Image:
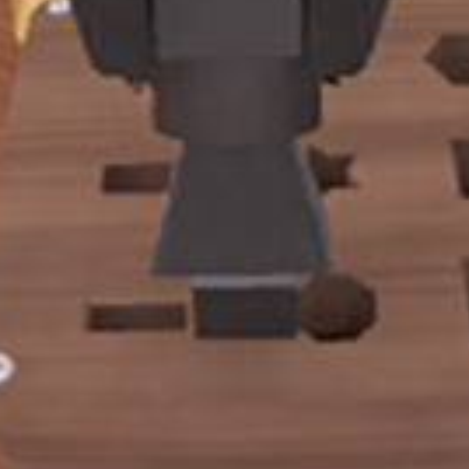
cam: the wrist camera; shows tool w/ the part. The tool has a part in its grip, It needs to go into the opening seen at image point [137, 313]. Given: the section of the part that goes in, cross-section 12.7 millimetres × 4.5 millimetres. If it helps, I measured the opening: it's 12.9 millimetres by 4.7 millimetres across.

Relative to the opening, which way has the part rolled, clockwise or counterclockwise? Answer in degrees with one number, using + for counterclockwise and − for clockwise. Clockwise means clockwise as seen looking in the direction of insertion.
-2

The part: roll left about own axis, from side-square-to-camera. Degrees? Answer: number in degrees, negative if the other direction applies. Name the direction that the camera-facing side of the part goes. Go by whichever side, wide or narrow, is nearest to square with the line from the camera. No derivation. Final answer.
4

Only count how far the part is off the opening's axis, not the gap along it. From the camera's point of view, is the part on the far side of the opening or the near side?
The near side

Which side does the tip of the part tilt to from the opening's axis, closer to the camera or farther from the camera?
Closer

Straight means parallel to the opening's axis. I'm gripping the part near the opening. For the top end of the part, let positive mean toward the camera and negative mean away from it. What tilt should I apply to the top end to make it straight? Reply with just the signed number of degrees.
15

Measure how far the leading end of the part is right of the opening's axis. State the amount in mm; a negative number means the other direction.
13.6

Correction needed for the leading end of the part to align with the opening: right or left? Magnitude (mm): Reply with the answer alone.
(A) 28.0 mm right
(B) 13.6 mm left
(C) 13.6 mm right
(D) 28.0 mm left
B

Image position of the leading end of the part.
[246, 329]

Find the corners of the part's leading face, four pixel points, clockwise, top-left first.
[200, 319], [294, 318], [294, 339], [198, 340]

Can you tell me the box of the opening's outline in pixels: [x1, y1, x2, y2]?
[87, 298, 187, 328]

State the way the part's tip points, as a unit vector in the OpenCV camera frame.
[0.05, 0.87, 0.49]

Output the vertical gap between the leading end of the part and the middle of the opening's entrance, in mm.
2.2

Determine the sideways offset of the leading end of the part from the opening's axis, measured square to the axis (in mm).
15.1
